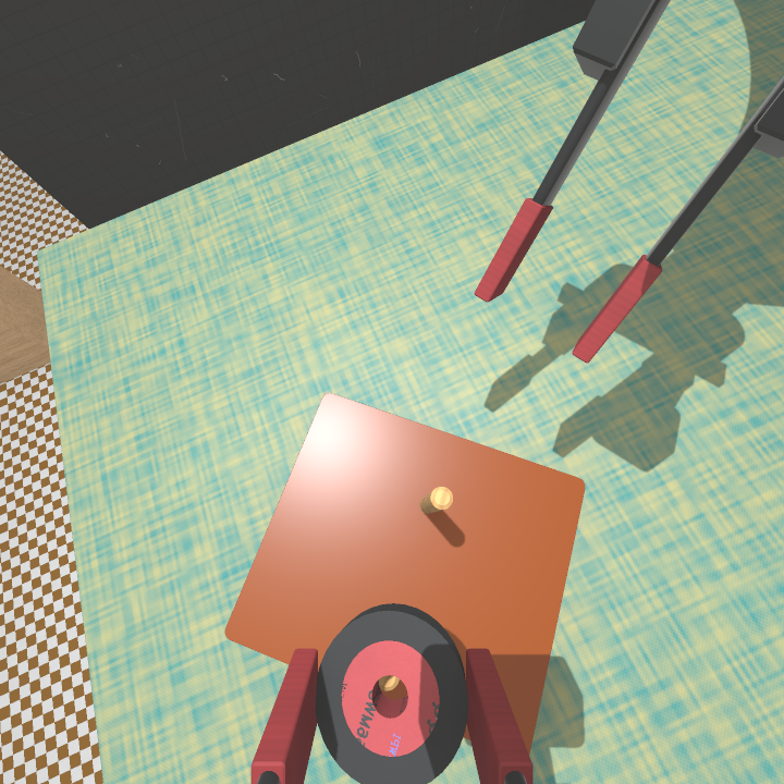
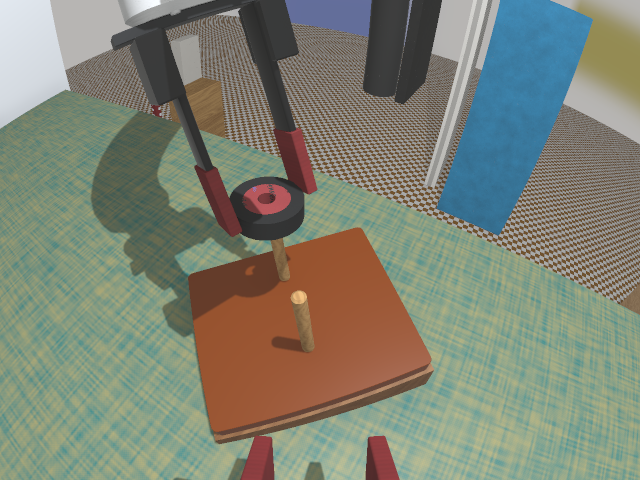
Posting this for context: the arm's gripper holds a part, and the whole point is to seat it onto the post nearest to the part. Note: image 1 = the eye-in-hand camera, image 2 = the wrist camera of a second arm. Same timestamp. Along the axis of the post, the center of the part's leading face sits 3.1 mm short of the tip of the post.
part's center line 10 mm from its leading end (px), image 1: (391, 691)
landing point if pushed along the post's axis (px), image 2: (268, 219)
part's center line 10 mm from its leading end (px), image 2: (266, 203)
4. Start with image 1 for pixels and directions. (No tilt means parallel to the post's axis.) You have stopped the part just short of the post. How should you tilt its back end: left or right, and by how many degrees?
Right, 7°
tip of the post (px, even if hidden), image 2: (271, 216)
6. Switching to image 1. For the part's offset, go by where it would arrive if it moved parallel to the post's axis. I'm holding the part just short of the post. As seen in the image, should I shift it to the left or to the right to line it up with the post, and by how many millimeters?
To the left, 2.6 mm
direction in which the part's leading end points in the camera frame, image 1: [0.12, 0.30, 0.95]
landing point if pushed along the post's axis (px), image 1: (394, 677)
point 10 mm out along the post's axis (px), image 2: (269, 205)
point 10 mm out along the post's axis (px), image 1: (386, 689)
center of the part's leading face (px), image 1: (395, 680)
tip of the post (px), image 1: (387, 677)
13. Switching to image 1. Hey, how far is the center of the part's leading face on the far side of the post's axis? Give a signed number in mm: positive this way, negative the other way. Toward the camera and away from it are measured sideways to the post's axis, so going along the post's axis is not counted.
-0.2
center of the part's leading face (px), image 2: (267, 215)
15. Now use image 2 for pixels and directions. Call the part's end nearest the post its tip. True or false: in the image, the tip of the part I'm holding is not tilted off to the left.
False
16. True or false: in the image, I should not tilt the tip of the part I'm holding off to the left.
True
